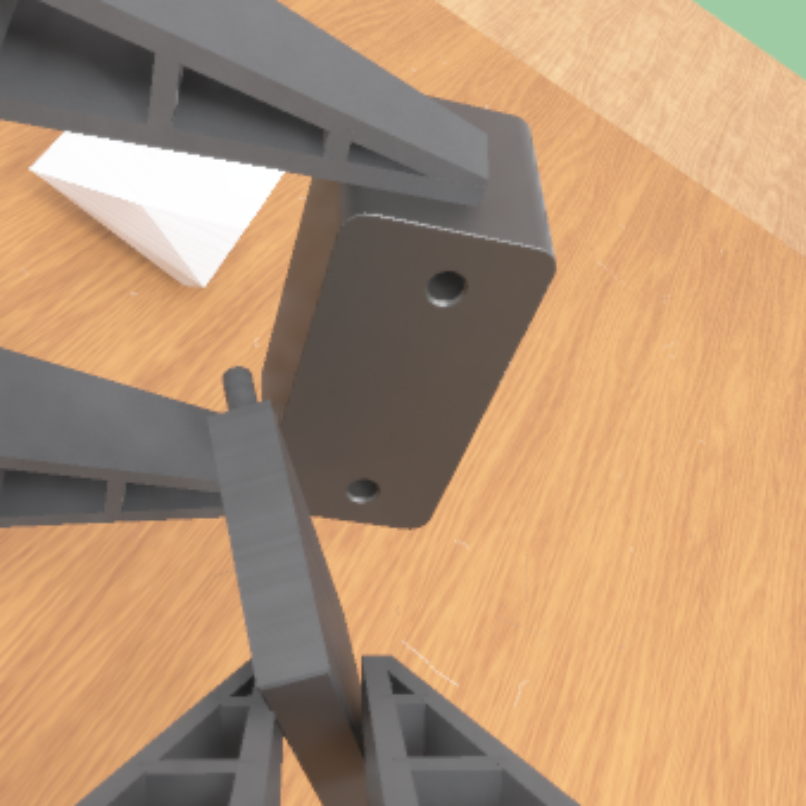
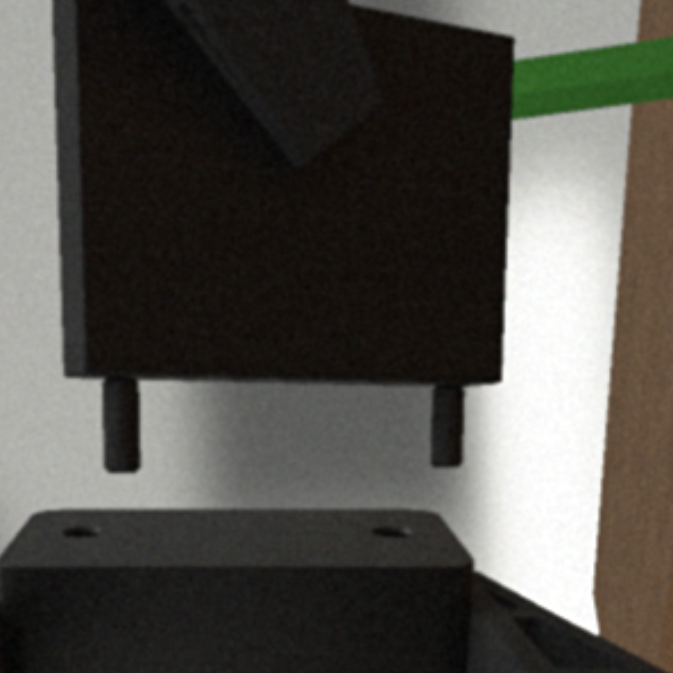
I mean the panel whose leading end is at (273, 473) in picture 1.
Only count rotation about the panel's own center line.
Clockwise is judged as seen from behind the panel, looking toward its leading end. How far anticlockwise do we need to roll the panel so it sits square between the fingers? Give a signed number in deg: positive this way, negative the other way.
-11
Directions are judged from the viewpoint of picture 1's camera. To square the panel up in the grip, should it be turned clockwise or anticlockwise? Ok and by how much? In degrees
11° clockwise
